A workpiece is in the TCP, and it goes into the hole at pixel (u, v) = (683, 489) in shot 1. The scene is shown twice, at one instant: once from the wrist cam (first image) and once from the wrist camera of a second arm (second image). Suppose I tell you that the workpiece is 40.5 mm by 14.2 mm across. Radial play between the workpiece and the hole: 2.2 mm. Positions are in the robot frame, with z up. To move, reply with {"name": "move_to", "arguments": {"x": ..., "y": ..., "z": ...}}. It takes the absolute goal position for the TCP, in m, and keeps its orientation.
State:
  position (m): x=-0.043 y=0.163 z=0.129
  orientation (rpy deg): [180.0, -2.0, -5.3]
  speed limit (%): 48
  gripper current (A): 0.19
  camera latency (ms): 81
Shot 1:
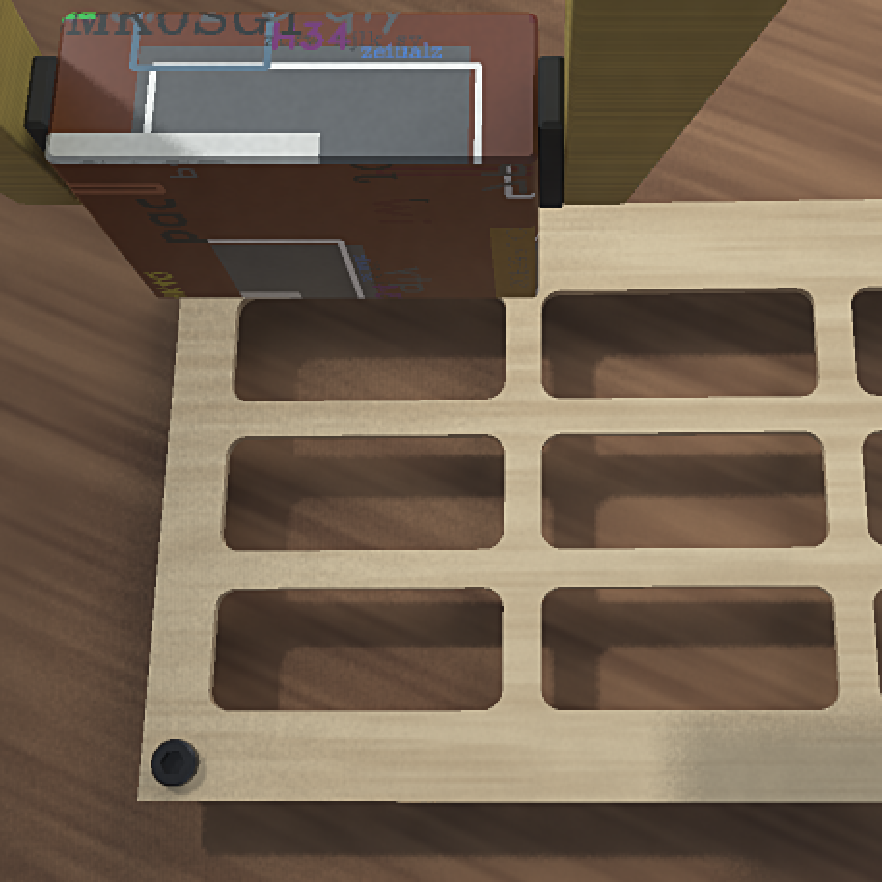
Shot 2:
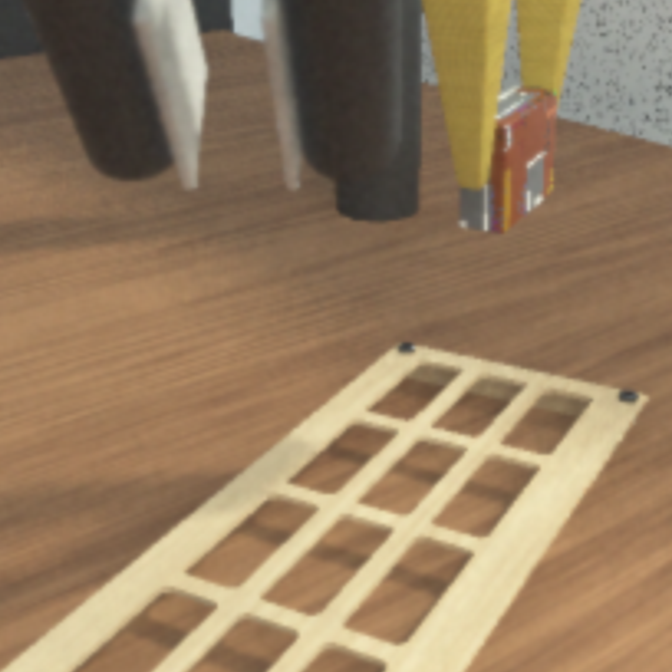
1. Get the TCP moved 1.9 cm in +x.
{"name": "move_to", "arguments": {"x": -0.024, "y": 0.163, "z": 0.129}}

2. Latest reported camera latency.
81 ms
